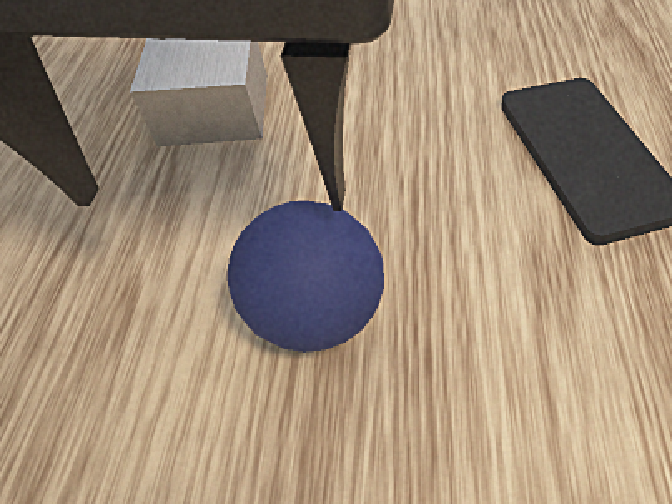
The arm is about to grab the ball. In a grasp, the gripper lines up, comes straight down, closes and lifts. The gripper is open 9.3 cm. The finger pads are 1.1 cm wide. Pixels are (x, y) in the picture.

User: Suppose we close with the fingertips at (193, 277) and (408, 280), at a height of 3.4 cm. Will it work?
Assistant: Yes
